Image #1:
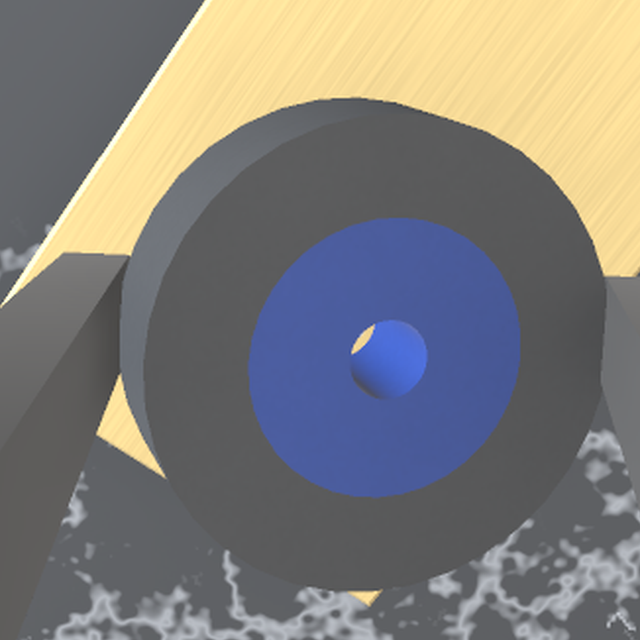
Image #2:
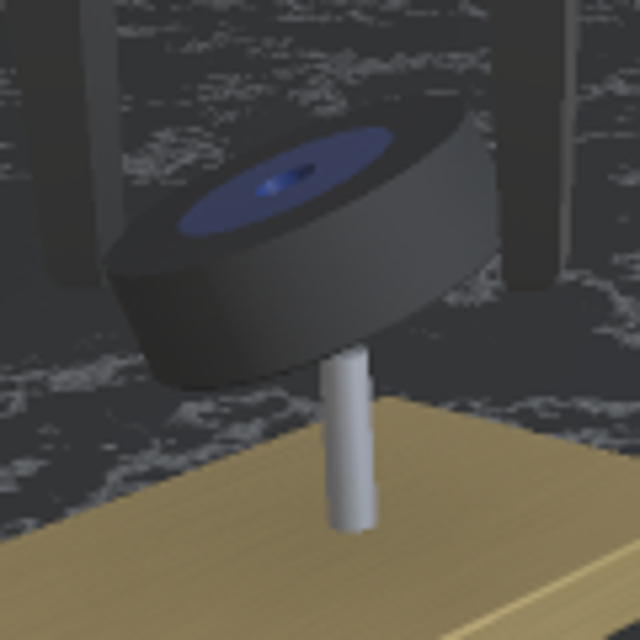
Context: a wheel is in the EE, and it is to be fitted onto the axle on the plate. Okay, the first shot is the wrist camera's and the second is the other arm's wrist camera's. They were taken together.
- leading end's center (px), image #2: (335, 292)
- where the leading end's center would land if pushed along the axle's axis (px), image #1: (342, 296)
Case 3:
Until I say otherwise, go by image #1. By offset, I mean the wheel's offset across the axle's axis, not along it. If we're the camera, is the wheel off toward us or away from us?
toward us
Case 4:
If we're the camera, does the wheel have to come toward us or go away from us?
away from us
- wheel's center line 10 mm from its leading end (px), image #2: (302, 218)
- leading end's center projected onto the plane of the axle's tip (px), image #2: (338, 358)
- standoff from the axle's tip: 8.0 mm
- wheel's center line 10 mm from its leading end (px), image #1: (371, 346)
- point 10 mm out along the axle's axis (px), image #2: (339, 270)
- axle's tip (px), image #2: (343, 351)
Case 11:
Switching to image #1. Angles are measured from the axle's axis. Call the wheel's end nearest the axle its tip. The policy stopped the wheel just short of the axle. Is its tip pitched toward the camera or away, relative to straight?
Its tip is pitched away from the camera.
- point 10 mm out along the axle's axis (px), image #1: (338, 352)
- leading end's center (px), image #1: (340, 321)
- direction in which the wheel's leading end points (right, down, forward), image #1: [-0.32, -0.20, 0.93]
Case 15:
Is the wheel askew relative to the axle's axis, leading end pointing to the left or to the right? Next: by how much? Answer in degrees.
19.0° left
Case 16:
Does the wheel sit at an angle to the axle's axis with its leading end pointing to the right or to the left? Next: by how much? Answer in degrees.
19.0° left
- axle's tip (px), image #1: (341, 319)
